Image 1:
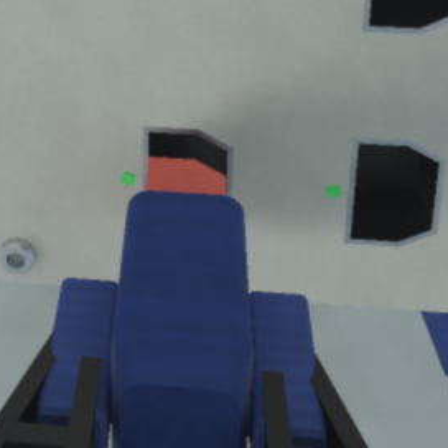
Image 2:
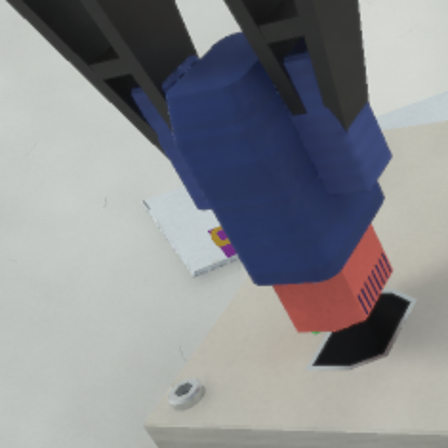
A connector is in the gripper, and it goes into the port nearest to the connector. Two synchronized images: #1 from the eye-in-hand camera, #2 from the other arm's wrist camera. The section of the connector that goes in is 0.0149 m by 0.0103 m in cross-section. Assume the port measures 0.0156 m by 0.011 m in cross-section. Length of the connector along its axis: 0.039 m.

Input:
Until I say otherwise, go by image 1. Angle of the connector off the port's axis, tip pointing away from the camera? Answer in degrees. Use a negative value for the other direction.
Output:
0.2
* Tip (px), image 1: (185, 205)
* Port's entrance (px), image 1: (187, 181)
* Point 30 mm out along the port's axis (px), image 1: (182, 343)
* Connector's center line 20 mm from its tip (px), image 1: (182, 313)
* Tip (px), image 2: (349, 297)
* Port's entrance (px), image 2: (365, 328)
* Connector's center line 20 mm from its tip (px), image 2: (291, 183)
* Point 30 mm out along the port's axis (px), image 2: (277, 157)
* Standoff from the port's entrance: 5.7 mm
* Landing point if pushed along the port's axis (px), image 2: (365, 327)
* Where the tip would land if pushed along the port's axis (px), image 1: (186, 180)
